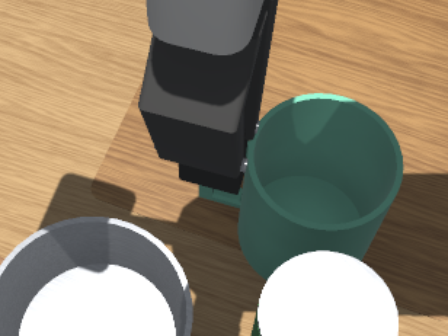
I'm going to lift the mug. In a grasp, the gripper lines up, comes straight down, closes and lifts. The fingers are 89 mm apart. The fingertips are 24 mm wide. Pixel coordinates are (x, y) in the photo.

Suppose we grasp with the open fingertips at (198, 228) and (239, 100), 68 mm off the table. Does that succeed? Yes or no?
Yes
